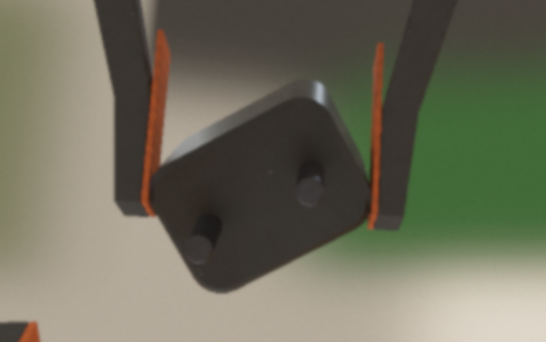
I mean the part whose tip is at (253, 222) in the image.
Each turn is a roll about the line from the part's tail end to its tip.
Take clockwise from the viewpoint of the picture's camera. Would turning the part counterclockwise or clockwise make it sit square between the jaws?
Clockwise
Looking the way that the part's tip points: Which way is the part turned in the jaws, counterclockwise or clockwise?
Clockwise
